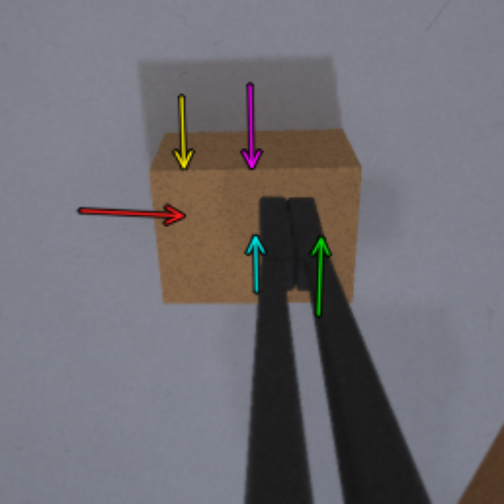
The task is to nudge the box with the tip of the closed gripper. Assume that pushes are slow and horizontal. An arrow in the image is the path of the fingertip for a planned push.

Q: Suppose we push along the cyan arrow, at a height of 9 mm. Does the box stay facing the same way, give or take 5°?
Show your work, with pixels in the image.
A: The push goes from (256, 291) to (255, 237).
In the image, it goes mostly up.
The center of mass is at (255, 214). Projected to the push's height, it's at (254, 203).
The push's line passes through the center of mass.
Pushing up, through the center of mass, slides it with almost no turn.
Answer: Yes.
